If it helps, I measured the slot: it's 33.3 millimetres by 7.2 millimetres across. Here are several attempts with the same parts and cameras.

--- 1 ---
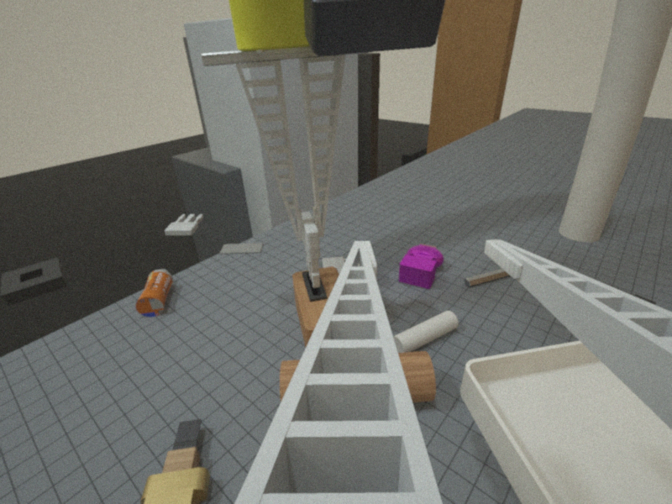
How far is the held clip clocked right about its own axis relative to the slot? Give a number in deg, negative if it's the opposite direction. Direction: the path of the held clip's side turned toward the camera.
0
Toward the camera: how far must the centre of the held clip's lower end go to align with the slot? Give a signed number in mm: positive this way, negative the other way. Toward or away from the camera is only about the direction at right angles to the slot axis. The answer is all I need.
-0.5
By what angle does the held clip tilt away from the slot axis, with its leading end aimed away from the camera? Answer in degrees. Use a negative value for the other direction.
0
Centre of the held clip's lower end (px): (313, 277)
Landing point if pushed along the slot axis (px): (314, 283)

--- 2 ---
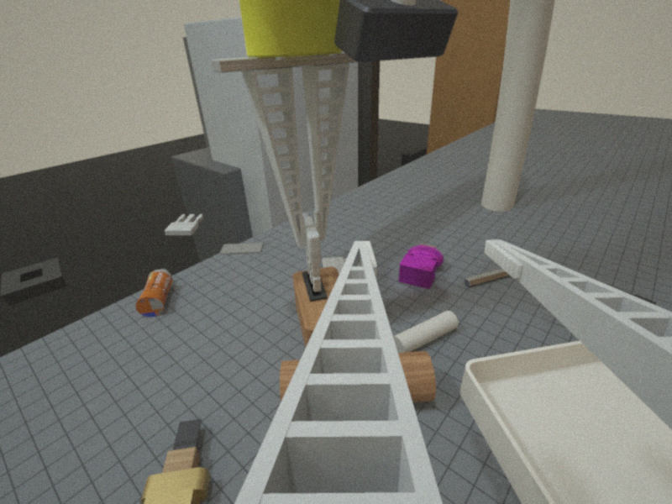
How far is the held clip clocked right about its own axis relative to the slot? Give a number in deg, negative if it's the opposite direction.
0
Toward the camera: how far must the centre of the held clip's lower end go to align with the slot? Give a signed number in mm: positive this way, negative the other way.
0.1
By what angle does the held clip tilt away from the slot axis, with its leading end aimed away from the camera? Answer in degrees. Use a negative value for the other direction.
0
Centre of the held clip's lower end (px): (314, 281)
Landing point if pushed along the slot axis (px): (314, 283)

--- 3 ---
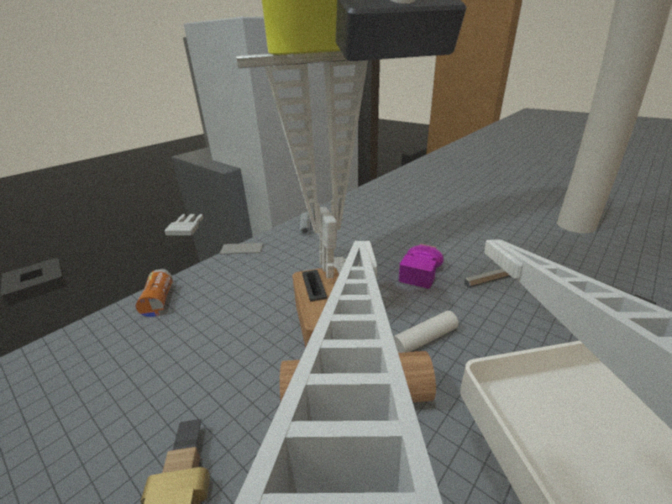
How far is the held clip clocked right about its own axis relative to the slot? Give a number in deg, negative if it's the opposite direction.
1
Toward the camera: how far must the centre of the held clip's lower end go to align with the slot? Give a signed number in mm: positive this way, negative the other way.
13.0
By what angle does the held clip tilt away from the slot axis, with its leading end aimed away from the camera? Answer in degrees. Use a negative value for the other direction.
-5
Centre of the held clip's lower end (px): (326, 270)
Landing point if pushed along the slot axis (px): (326, 273)

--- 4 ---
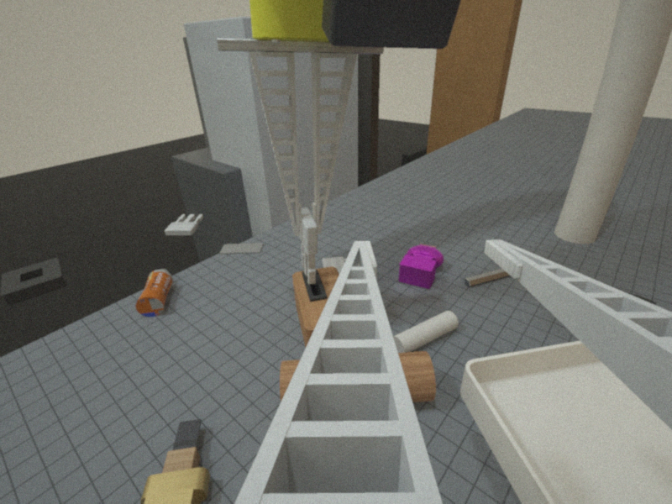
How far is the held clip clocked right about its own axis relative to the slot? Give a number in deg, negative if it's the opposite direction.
1
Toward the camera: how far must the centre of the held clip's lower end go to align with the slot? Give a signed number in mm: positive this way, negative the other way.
0.5
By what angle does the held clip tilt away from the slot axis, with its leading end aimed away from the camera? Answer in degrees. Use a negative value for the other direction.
-1
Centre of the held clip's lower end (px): (308, 274)
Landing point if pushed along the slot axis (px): (309, 283)

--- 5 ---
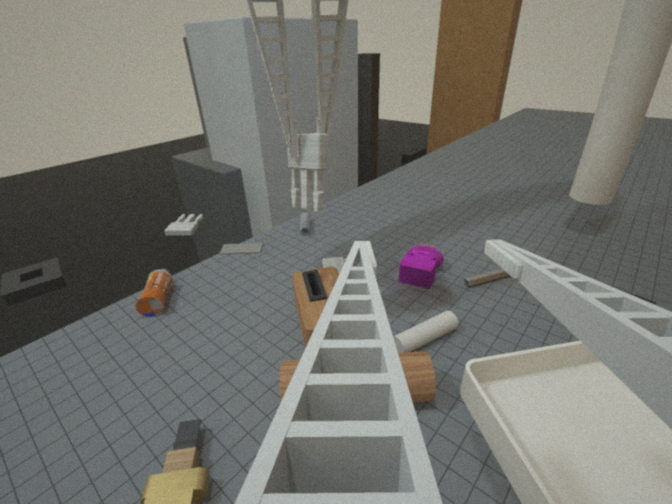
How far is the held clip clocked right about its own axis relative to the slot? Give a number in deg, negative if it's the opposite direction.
29
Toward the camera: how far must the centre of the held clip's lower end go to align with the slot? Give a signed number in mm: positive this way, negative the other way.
-3.6
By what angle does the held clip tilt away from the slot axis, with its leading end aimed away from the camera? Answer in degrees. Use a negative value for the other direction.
-15
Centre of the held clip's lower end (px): (306, 208)
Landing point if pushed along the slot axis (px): (313, 286)

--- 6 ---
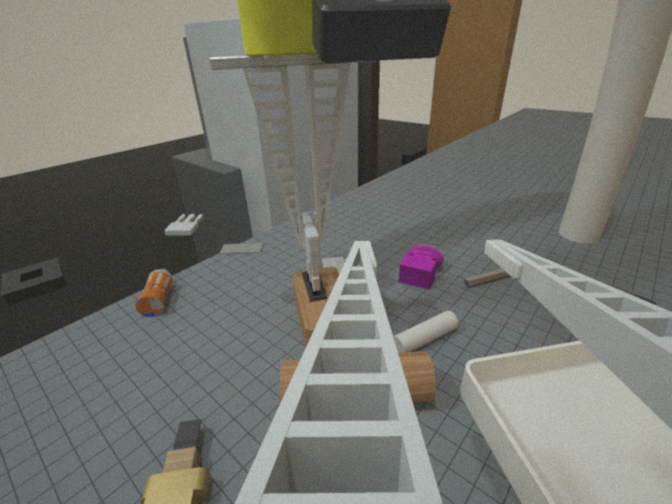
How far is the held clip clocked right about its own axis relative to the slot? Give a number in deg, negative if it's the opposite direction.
0
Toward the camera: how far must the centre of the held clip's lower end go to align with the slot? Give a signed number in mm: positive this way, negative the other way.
0.0
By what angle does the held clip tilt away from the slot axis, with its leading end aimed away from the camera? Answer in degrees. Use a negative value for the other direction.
0
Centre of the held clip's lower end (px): (313, 280)
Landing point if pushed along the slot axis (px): (313, 283)

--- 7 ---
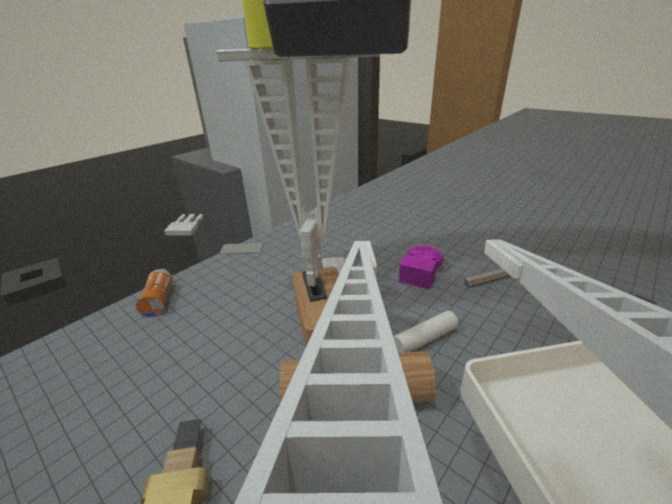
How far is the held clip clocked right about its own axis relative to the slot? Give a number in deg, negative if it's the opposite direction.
-24
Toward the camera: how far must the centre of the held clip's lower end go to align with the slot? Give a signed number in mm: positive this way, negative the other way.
2.3
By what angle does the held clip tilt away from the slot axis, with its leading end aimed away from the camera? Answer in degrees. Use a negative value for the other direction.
0
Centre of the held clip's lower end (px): (315, 275)
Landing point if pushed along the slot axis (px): (315, 281)

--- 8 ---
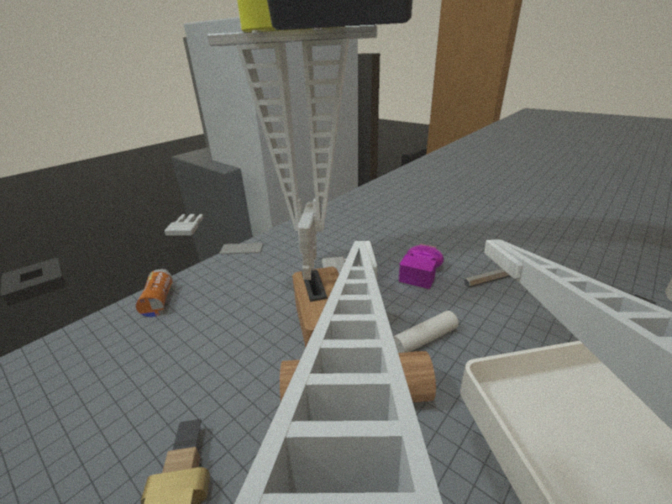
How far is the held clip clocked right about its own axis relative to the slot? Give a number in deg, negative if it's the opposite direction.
-21
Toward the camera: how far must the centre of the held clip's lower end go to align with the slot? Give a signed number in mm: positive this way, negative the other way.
1.1
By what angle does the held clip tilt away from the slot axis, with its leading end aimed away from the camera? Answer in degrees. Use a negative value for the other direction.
7
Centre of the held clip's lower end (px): (310, 267)
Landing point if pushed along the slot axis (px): (311, 282)
